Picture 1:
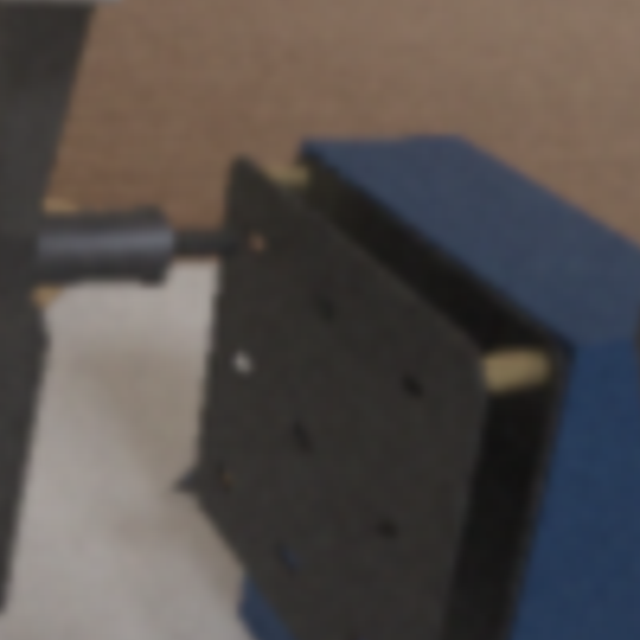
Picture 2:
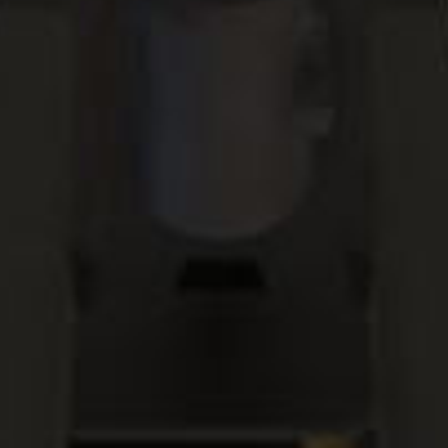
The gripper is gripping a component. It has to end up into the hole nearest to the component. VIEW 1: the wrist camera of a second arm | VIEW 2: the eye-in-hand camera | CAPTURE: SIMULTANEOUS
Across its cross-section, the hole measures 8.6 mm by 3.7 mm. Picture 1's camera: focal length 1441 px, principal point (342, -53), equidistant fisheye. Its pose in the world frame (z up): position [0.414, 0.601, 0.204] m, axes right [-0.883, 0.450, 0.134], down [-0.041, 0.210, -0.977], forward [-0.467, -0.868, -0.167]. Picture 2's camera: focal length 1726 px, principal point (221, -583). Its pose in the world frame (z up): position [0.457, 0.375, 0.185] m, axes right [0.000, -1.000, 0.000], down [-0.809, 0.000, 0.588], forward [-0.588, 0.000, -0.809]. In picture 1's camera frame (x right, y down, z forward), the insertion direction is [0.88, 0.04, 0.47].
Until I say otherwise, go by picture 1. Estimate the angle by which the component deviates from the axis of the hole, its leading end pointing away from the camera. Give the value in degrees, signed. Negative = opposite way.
0
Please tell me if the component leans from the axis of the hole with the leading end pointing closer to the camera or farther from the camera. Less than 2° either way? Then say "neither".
neither
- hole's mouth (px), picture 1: (252, 241)
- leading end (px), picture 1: (227, 242)
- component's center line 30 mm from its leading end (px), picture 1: (73, 248)
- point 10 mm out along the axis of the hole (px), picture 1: (203, 243)
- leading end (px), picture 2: (221, 241)
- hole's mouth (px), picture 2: (221, 271)
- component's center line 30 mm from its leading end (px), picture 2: (221, 37)
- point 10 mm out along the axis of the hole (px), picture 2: (221, 211)
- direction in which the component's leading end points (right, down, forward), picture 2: [0.00, 0.81, 0.59]
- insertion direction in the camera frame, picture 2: [0.00, 0.81, 0.59]
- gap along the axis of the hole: 5 mm
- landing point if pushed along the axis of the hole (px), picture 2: (221, 271)
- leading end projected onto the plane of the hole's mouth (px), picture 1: (252, 241)
